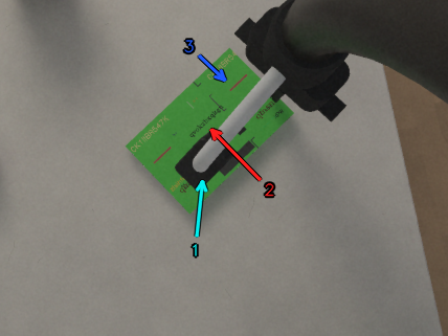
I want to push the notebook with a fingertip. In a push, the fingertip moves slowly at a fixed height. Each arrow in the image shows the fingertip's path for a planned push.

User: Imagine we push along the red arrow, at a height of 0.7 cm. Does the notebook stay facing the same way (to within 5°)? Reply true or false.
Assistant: true
